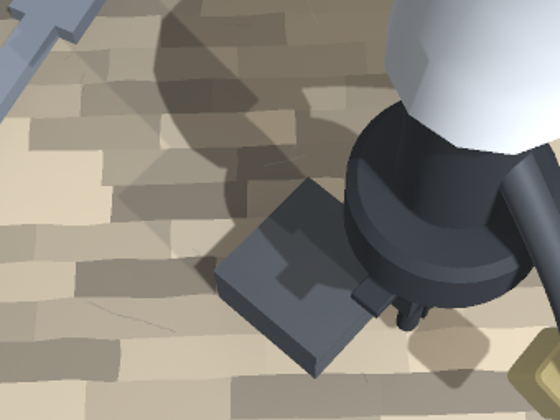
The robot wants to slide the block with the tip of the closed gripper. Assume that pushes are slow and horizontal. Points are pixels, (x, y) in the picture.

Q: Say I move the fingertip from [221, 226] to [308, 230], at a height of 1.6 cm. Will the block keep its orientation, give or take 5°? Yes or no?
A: No
